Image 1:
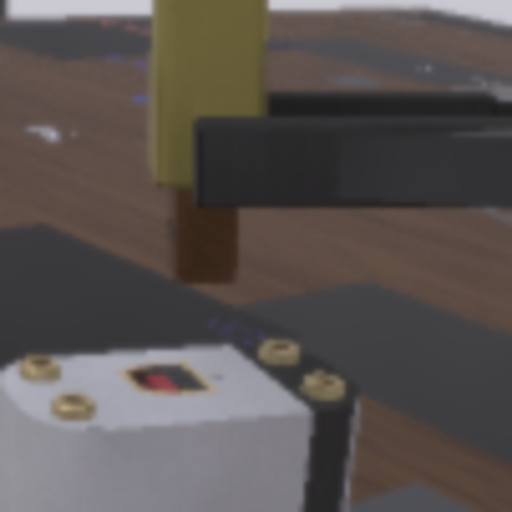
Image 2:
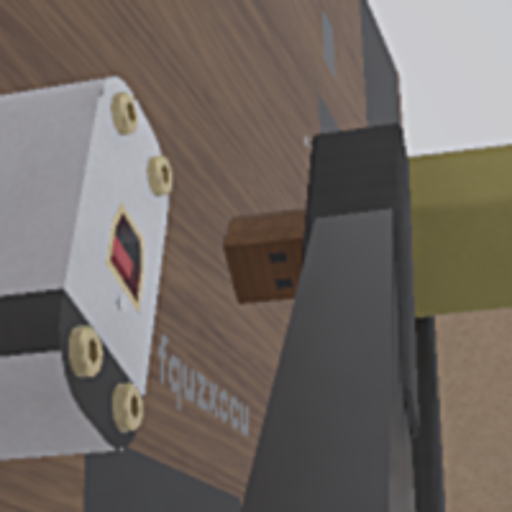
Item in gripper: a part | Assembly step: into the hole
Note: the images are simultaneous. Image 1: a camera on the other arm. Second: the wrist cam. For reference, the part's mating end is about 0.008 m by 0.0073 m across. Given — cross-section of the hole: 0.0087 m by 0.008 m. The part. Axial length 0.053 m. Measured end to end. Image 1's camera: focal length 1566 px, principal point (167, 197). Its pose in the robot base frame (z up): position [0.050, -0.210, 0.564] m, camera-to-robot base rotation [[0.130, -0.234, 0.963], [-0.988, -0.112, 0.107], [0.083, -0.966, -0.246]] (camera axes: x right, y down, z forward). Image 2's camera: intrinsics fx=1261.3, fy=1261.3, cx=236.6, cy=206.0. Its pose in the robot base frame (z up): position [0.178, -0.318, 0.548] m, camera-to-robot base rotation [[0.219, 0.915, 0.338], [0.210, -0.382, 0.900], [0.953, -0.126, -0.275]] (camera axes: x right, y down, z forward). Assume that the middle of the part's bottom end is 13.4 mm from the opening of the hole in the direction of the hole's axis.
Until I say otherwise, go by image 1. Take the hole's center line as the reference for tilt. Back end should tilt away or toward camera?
toward
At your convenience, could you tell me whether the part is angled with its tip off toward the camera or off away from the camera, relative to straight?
Toward
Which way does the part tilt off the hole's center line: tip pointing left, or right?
Right
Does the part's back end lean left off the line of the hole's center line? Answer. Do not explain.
Yes
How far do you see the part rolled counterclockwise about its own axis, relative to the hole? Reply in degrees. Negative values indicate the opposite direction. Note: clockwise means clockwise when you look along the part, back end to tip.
-18
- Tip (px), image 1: (201, 276)
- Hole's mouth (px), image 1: (165, 379)
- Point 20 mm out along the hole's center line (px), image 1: (178, 221)
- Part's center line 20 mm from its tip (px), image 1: (205, 111)
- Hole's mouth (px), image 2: (127, 254)
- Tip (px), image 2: (233, 255)
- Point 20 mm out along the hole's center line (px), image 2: (294, 233)
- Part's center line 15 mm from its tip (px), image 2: (367, 241)
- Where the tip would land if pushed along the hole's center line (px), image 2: (120, 269)
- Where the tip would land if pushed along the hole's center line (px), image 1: (192, 381)
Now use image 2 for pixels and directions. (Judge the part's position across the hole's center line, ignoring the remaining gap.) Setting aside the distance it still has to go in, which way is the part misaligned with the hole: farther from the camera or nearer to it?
Nearer
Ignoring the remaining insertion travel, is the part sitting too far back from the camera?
No.
